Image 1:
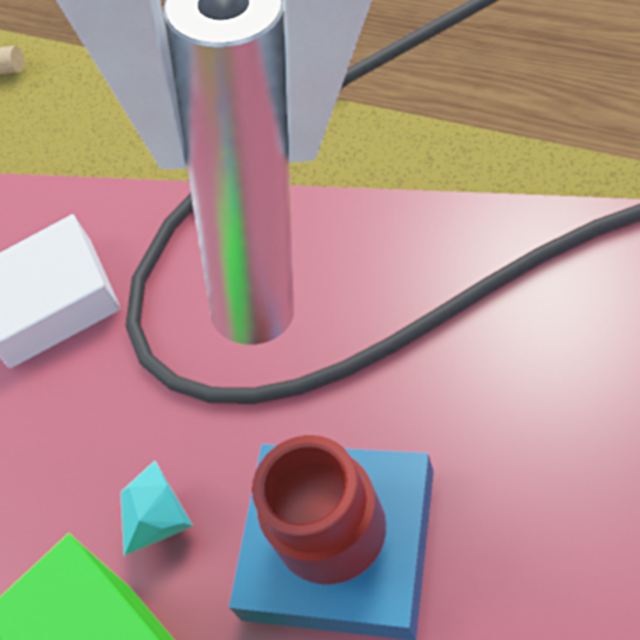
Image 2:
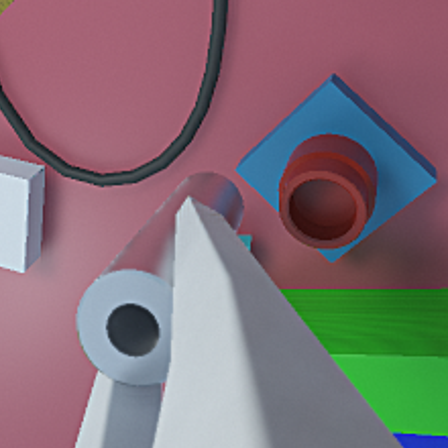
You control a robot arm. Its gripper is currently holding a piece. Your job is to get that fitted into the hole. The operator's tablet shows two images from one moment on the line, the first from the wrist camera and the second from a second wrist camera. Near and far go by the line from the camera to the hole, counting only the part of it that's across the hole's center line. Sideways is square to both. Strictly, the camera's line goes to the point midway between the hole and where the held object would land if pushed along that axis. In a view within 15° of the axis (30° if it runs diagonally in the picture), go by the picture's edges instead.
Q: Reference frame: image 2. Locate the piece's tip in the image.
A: (207, 207)
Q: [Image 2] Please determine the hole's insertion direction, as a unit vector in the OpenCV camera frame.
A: [0.35, -0.28, 0.89]
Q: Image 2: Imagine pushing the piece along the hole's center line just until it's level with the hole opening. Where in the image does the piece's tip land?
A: (233, 164)
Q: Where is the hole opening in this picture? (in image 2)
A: (321, 211)
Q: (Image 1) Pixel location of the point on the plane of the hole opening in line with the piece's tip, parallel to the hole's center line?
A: (286, 378)
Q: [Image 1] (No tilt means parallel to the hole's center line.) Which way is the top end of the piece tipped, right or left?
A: It's tipped right.
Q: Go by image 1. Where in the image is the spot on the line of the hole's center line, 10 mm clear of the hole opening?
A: (293, 465)
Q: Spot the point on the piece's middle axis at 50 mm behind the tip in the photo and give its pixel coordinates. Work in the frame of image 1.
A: (238, 162)
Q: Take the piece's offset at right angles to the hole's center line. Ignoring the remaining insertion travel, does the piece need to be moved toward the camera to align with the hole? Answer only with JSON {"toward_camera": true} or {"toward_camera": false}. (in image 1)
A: {"toward_camera": true}
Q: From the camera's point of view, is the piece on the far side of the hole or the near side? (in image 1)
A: The far side
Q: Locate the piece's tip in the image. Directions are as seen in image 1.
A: (252, 309)
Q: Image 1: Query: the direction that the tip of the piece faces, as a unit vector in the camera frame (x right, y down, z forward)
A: [0.06, 0.57, 0.82]
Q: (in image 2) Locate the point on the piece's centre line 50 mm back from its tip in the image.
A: (174, 261)
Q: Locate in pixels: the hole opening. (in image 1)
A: (303, 483)
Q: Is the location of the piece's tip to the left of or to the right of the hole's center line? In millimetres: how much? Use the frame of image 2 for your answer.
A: left, 30.5 mm
